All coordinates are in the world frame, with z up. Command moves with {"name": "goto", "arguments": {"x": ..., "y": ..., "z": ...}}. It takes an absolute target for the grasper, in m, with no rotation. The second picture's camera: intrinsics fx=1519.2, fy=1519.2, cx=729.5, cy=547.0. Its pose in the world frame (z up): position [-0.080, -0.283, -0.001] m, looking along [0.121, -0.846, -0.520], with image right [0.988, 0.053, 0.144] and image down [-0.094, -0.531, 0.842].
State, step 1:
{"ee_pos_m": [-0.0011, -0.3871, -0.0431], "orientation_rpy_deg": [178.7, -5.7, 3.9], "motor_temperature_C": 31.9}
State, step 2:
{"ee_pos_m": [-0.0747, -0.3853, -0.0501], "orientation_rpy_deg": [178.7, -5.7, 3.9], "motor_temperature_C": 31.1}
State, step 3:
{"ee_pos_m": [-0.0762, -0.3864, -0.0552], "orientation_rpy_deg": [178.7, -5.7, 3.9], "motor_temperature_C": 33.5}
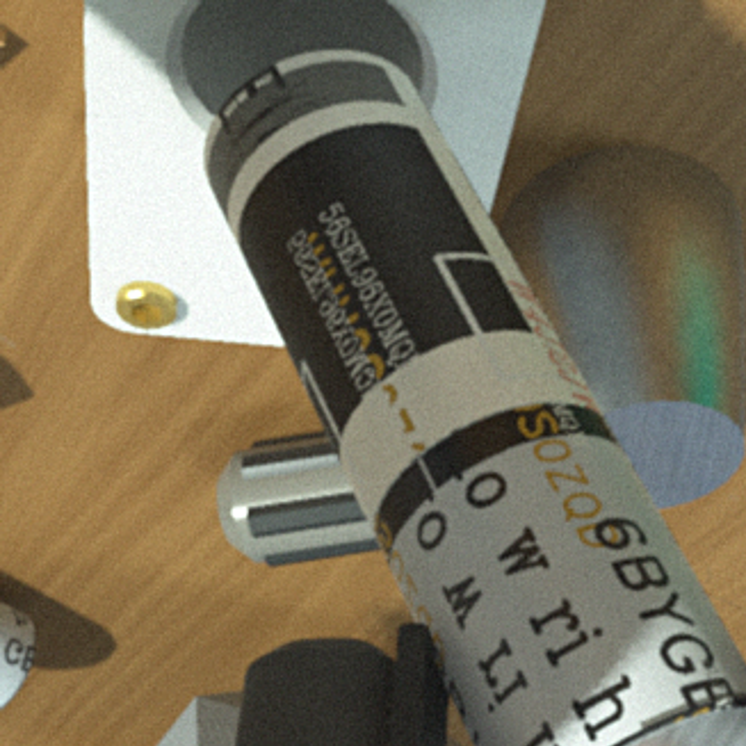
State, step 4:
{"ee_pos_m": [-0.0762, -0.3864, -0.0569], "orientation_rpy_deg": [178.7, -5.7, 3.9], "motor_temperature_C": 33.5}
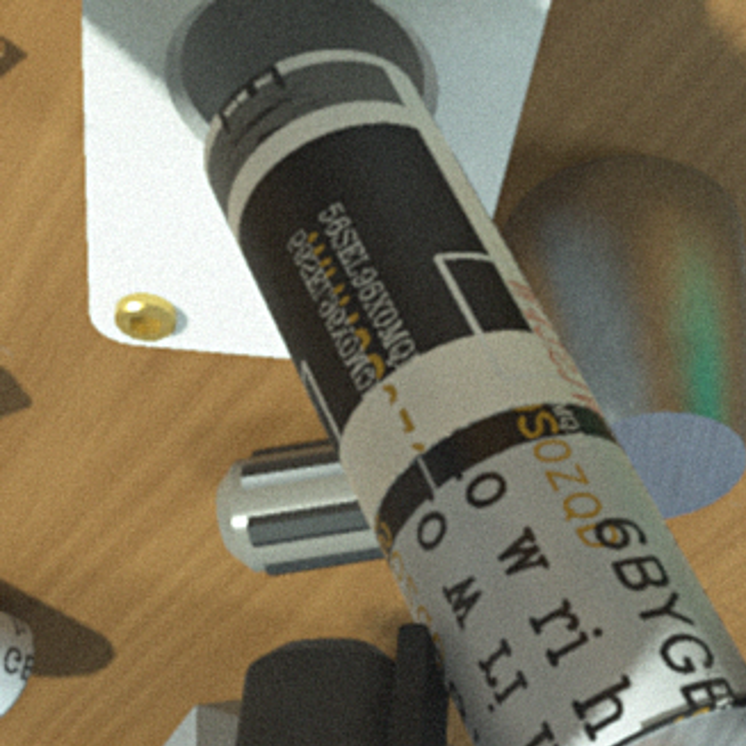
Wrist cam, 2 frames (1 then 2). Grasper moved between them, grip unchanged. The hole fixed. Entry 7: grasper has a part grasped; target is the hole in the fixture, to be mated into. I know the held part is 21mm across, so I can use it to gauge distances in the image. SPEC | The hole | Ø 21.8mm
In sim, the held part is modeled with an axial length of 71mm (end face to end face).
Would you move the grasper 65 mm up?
{"name": "goto", "arguments": {"x": -0.0762, "y": -0.3864, "z": 0.0081}}
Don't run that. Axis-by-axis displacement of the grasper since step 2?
[-0.0015, -0.0011, -0.0068]
